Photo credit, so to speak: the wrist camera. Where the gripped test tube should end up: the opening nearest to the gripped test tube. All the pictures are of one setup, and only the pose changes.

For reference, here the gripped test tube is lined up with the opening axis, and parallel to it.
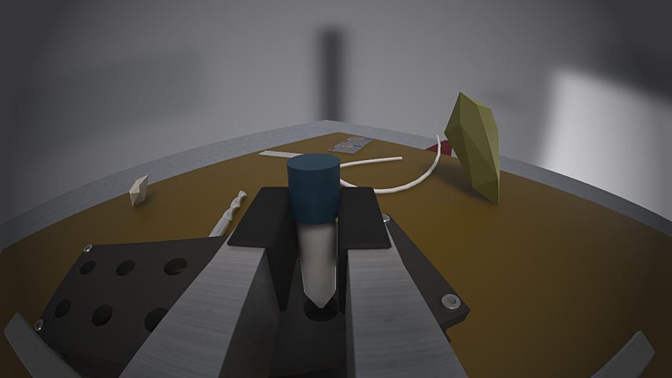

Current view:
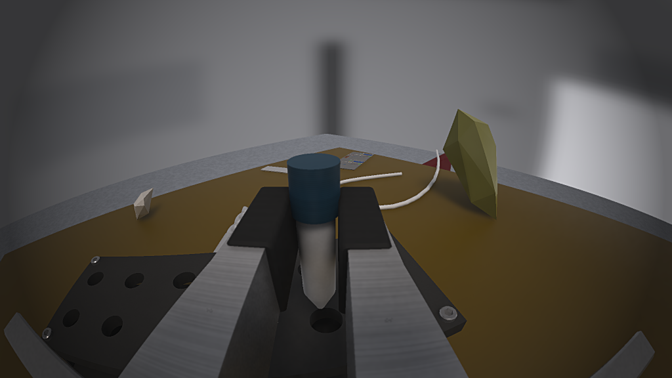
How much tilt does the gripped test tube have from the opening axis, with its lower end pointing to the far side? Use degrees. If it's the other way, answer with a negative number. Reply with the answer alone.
3

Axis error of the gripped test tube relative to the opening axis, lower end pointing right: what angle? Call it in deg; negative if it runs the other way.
0

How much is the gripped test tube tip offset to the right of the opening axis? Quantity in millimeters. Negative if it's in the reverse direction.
-2
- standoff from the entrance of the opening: 8 mm

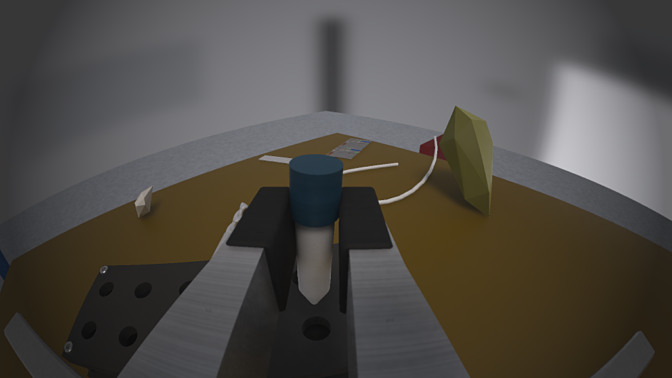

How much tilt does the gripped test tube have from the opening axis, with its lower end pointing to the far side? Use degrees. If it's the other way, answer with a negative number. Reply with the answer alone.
1

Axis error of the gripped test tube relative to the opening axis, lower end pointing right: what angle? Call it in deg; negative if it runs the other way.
-3

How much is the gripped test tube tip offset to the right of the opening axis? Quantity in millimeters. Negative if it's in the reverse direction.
0
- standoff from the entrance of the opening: 20 mm

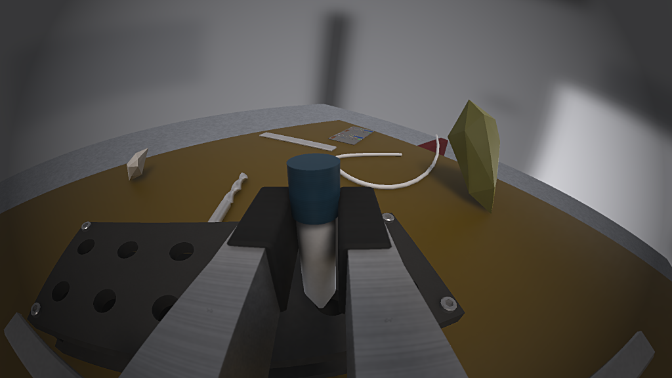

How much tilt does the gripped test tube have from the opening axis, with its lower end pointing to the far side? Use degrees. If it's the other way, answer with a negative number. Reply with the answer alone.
-3

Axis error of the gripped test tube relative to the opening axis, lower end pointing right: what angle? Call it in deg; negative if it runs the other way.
7

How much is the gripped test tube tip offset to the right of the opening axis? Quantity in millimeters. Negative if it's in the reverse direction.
-3
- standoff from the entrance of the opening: 3 mm
